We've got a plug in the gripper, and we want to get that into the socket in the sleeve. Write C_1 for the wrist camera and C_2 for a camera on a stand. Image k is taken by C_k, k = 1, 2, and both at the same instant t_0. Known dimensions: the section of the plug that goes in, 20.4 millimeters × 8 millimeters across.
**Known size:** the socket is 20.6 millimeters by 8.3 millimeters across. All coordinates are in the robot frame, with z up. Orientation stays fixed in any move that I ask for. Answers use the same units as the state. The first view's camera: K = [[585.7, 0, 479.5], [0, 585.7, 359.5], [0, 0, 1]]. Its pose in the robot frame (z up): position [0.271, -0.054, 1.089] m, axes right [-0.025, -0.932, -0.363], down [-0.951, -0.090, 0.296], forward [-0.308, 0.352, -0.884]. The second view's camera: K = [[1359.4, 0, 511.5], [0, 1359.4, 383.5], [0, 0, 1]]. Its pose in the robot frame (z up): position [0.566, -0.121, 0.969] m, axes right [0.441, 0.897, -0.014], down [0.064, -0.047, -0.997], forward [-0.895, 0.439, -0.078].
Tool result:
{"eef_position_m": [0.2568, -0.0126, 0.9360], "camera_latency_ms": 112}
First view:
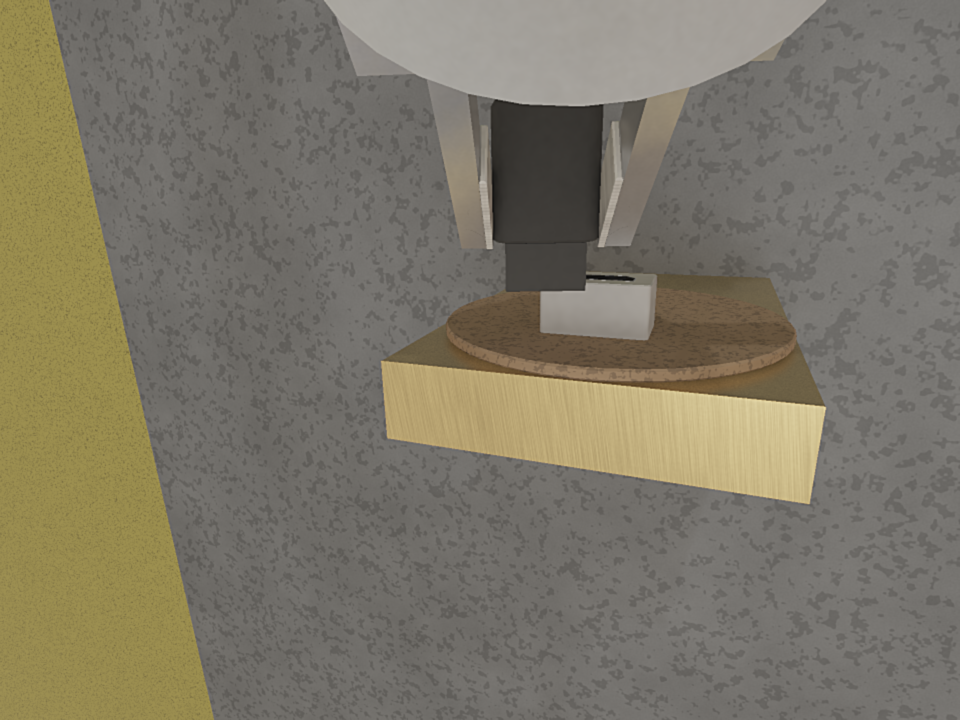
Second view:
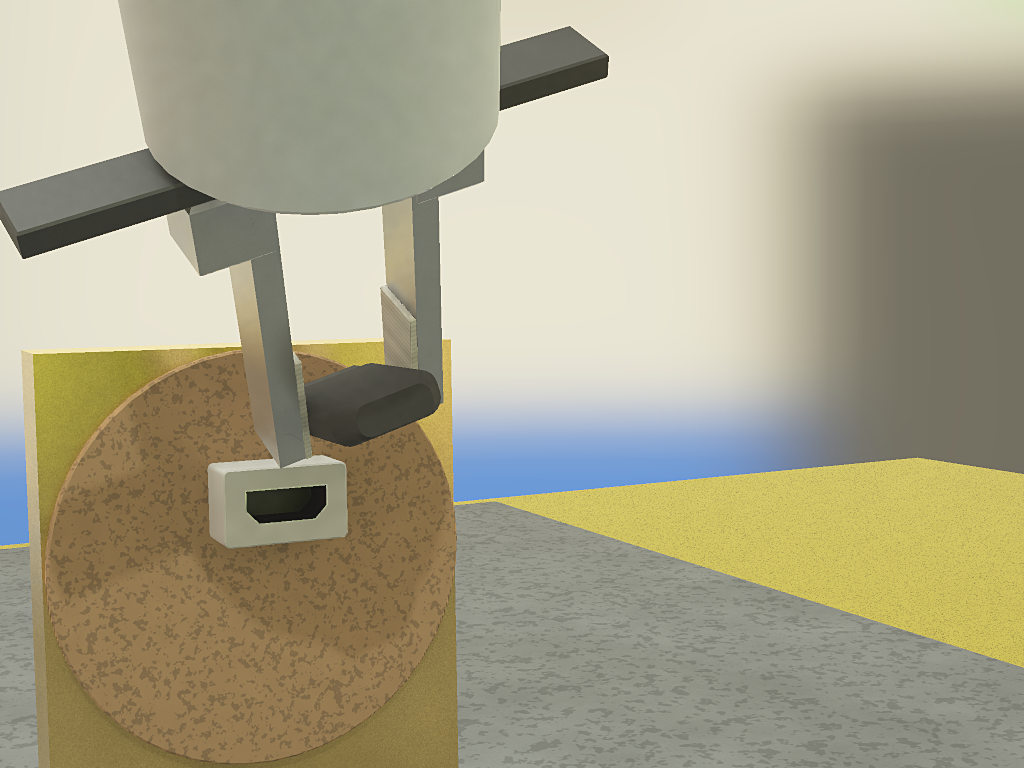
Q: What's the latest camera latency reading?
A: 112 ms
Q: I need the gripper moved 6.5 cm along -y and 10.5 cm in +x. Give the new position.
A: [0.3618, -0.0776, 0.9360]
